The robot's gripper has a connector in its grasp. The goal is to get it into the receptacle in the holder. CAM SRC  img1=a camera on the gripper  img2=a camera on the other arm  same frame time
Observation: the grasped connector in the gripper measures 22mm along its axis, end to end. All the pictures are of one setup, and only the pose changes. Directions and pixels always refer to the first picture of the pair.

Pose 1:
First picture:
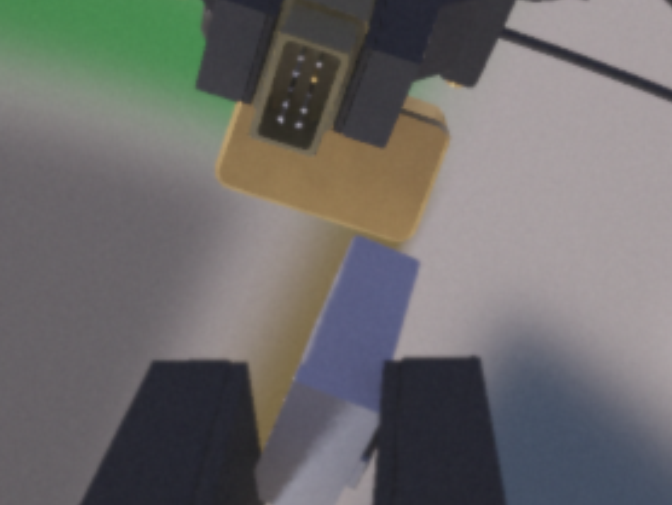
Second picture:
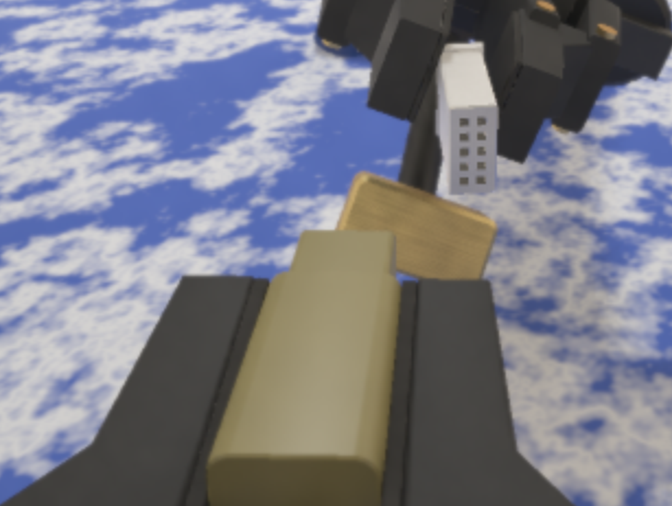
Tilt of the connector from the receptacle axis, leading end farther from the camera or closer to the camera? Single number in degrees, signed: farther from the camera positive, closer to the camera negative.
-3
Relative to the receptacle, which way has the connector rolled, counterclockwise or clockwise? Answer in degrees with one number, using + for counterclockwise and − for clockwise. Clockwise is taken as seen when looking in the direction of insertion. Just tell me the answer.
-1

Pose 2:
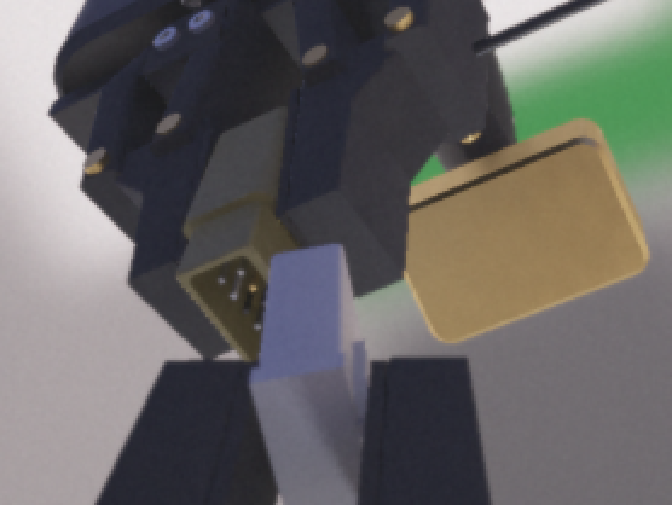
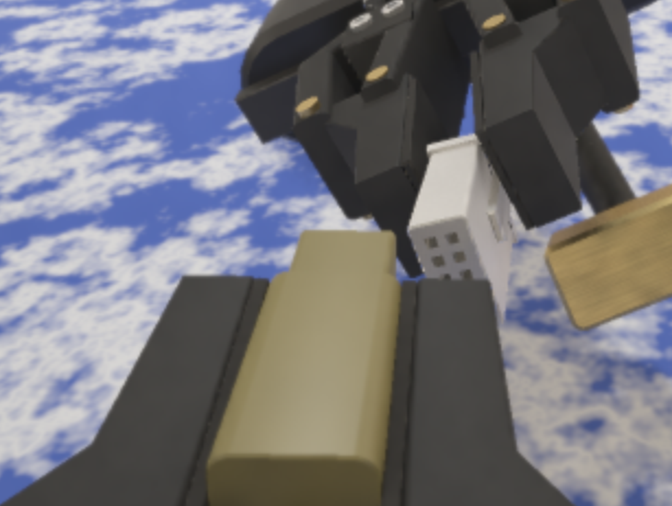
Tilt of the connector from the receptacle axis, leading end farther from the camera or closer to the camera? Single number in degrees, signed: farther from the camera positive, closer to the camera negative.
5
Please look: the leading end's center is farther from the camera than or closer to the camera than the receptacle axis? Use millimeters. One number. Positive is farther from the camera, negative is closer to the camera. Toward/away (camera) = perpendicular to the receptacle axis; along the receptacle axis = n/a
-10.8
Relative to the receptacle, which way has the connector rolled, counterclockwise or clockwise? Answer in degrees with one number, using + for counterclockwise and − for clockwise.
-19
